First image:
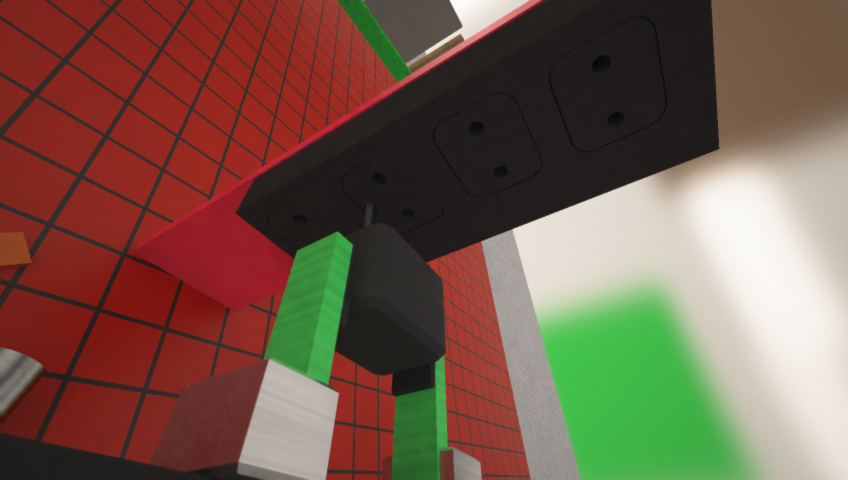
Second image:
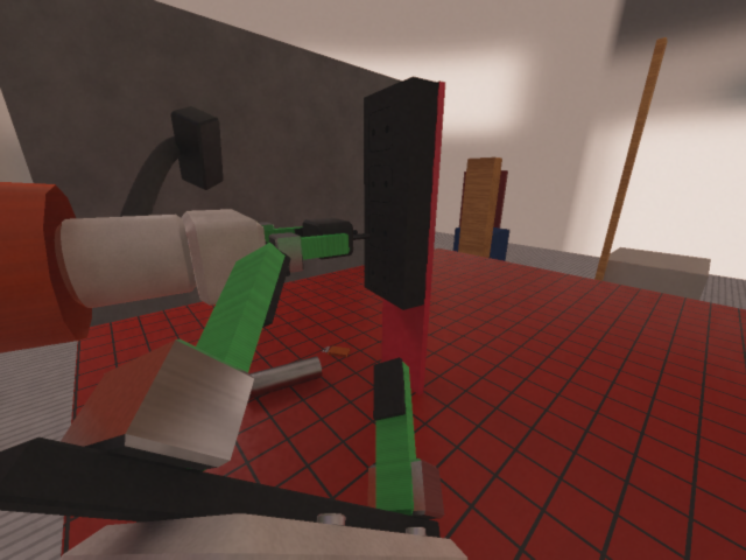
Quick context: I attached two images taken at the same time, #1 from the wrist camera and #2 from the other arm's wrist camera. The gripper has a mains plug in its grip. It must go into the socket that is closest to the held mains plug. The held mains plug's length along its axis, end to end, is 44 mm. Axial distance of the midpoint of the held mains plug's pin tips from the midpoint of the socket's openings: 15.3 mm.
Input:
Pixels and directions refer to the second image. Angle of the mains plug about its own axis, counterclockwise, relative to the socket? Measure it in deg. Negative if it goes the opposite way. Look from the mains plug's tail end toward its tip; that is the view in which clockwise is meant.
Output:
0
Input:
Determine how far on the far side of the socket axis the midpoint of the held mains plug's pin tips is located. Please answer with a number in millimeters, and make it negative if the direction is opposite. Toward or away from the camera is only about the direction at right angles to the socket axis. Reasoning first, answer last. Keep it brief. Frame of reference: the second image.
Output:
The second image: tip at [362, 234], socket at [378, 231]
The first image: tip at [388, 225], socket at [394, 197]
Let g be the gap along the axis, d the offset away from the second image's camera, and s the offset downward in the second image
s ≈ 0.5 mm
In the second image it looks 13.5 mm out along the axis: 0.85 g + 0.53 d = 13.5
In the first image it looks 9.6 mm out along the axis: 0.64 g - 0.49 d + 0.59 s = 9.6
Solving: g = 15.3 mm, d = 1.0 mm
Final answer: 1.0
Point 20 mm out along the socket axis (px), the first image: [389, 235]
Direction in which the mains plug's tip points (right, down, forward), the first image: [0.00, -0.73, 0.68]
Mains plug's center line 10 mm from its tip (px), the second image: [351, 235]
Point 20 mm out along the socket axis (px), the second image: [357, 233]
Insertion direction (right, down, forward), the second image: [0.85, -0.17, 0.50]
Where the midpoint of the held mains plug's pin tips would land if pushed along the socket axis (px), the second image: [378, 232]
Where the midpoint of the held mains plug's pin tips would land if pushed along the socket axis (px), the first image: [391, 196]
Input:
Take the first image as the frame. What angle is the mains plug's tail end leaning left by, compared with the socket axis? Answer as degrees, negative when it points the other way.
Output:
-1
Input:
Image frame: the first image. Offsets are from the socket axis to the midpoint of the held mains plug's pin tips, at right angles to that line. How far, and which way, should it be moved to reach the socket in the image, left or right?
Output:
1.0 mm right
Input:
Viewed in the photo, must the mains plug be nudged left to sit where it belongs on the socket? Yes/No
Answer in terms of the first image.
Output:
No
